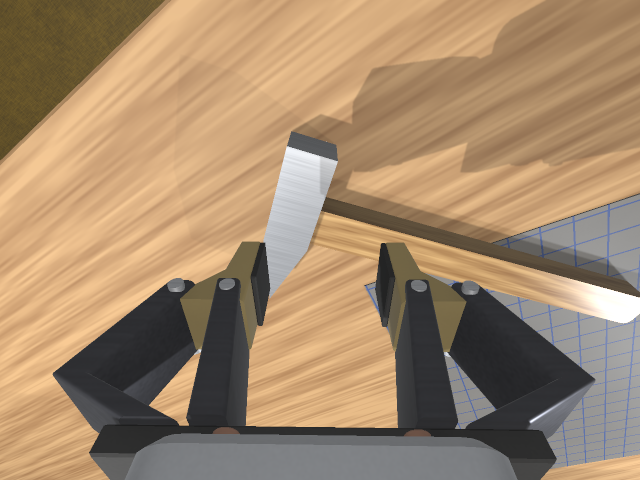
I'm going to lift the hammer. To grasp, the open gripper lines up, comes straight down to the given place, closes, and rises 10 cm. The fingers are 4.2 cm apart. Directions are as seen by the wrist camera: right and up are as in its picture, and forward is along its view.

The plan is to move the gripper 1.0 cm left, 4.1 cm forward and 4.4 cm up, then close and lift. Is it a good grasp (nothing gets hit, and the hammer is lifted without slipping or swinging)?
Yes

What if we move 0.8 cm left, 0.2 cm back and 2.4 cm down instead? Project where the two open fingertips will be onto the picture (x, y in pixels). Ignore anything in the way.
[245, 331] and [356, 332]

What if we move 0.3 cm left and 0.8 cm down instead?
[260, 285] and [369, 286]

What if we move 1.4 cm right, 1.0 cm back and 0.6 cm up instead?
[303, 251] and [423, 252]

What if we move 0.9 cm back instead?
[264, 268] and [381, 269]

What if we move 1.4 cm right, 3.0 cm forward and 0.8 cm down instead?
[307, 278] and [395, 279]

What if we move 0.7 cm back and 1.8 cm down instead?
[265, 315] and [380, 316]

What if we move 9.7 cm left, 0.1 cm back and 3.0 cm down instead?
[13, 345] and [123, 346]

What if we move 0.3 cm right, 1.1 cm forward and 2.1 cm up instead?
[280, 214] and [380, 214]
